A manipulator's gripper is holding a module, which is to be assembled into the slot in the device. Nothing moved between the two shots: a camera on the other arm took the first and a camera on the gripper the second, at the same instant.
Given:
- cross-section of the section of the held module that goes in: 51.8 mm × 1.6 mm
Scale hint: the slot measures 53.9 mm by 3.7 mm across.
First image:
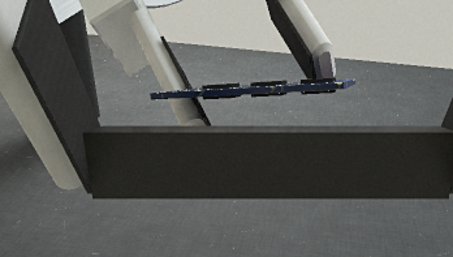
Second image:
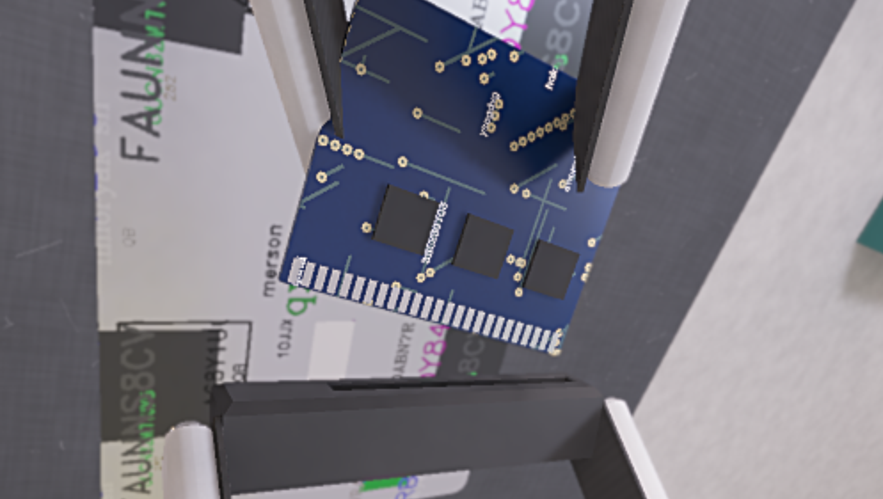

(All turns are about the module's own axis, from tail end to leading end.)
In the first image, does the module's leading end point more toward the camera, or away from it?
Toward
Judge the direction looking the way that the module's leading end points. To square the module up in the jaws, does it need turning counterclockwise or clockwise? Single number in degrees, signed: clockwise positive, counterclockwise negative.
26
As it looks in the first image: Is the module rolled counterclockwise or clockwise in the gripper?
Clockwise
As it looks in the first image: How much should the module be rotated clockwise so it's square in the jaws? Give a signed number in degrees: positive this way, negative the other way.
-26
